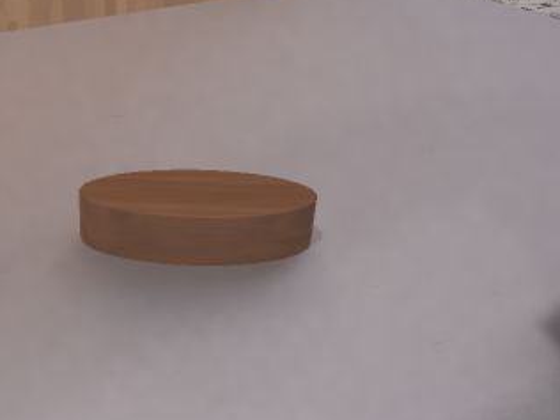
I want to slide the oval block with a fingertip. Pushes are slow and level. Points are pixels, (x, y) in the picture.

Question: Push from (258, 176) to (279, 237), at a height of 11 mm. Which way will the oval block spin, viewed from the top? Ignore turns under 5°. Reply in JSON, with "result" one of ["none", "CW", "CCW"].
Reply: {"result": "CW"}

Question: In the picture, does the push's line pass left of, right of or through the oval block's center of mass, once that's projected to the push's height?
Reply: Right of it
